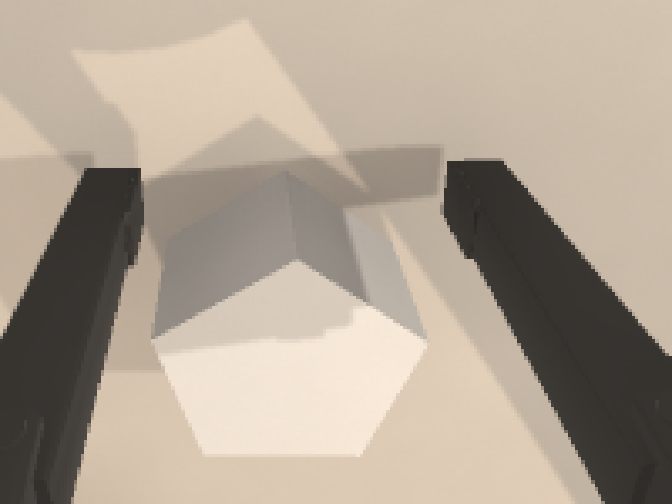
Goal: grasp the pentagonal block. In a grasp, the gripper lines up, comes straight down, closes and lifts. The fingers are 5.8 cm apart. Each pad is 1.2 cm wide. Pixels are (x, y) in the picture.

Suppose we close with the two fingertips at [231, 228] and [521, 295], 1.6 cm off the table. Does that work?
No.
